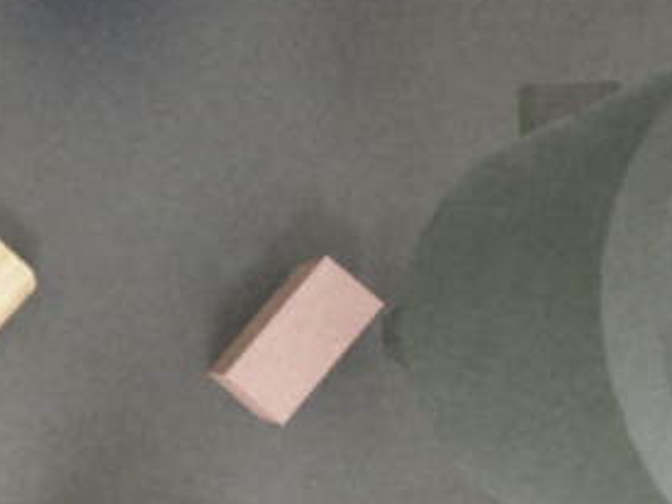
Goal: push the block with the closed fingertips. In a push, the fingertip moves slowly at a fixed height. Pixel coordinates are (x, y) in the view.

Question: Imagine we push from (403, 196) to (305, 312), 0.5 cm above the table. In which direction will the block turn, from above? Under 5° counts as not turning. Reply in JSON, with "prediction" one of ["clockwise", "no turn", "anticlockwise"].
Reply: {"prediction": "no turn"}
